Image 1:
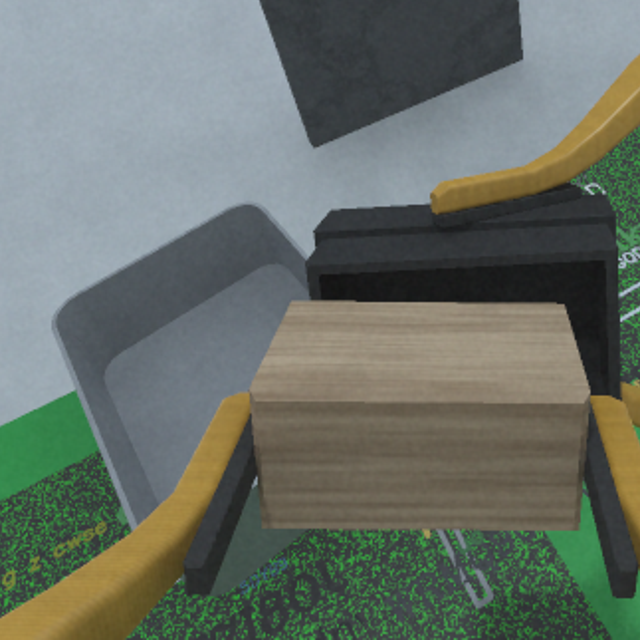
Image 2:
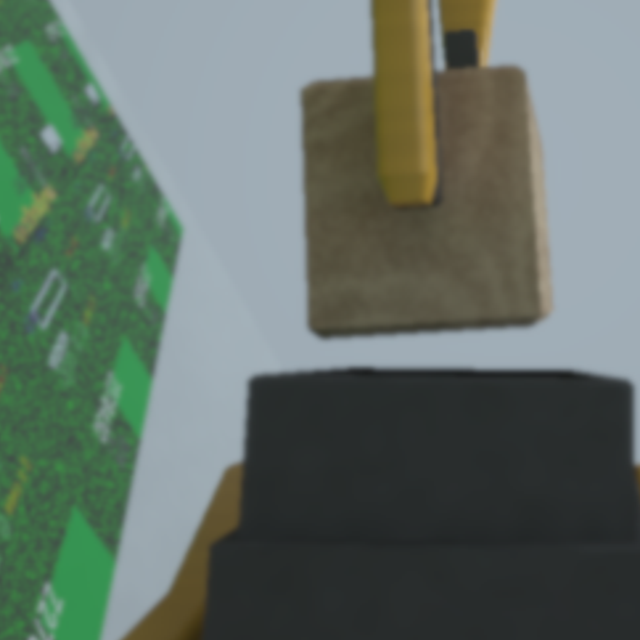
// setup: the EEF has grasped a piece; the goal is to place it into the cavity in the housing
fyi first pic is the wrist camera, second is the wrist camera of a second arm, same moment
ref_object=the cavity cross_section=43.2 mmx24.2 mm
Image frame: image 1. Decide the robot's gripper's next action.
Swing the piece's back end 3.9° left and 3.5° to the near side, pivoting on its leading end. Turn it 5.2° counterclockwise, as seen from its back end. Move the piece 5 mm right and 2 mm to the near side. Then slide it straight in.
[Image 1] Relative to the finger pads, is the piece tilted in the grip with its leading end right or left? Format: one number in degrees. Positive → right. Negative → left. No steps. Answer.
0.0
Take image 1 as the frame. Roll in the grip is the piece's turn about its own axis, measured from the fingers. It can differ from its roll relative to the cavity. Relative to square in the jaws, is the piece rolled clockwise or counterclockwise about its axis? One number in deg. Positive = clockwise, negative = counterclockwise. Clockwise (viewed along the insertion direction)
0.0
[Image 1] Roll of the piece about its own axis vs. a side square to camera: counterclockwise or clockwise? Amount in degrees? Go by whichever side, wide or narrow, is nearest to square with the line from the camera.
counterclockwise, 3.9°
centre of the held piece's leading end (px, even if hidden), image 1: [428, 359]
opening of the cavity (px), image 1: [465, 341]
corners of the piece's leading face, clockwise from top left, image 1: [299, 303], [556, 306], [549, 412], [306, 410]
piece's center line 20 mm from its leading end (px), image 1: [421, 452]
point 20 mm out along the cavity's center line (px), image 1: [458, 417]
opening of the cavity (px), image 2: [455, 371]
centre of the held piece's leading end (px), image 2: [454, 327]
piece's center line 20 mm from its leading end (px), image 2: [444, 138]
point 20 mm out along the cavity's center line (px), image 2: [459, 170]
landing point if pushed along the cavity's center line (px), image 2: [453, 370]
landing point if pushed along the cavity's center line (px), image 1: [431, 345]
